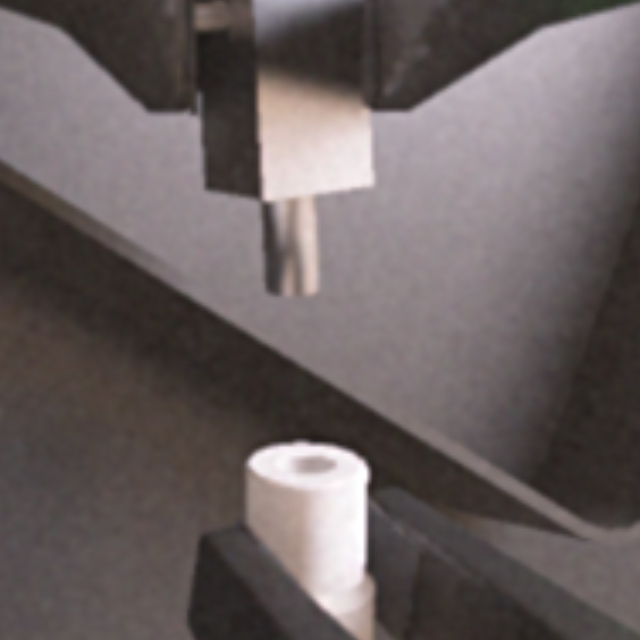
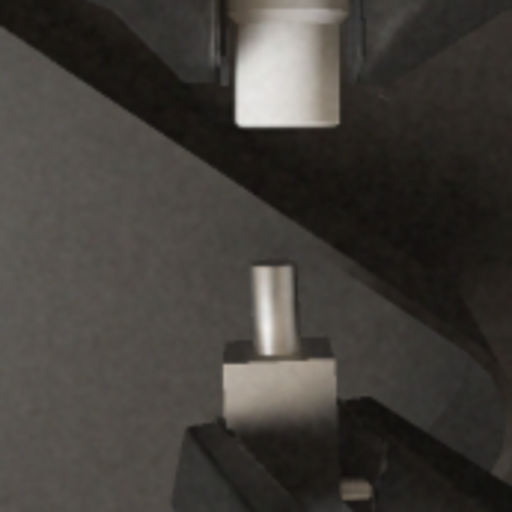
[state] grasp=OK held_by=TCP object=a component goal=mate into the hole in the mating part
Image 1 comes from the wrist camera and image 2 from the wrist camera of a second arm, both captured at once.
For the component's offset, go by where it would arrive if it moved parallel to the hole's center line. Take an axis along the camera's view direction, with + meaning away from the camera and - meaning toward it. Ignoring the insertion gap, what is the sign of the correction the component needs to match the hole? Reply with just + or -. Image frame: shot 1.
-
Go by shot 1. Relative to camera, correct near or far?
Near
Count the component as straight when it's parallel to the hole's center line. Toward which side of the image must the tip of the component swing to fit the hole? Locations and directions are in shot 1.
Left
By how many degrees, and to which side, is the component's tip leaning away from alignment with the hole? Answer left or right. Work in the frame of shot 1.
3 degrees, right
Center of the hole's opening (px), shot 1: [306, 463]
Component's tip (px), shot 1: [292, 290]
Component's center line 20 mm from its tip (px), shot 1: [285, 144]
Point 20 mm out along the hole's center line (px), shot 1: [308, 317]
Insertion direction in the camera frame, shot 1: [0.00, 0.99, 0.15]
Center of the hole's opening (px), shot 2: [287, 125]
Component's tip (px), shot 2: [272, 262]
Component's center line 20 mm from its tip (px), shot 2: [279, 385]
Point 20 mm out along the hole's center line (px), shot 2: [287, 254]
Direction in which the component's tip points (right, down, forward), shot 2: [-0.05, -1.00, -0.05]
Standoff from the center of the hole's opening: 22.2 mm
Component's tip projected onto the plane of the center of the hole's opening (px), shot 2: [273, 124]
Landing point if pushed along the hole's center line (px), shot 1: [290, 446]
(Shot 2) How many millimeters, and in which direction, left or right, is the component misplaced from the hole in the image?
2.3 mm, left
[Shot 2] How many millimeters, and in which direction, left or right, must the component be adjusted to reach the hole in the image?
2.3 mm, right
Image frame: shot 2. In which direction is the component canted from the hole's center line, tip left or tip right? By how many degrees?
3° left
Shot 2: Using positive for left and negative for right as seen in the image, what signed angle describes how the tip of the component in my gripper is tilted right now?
3°
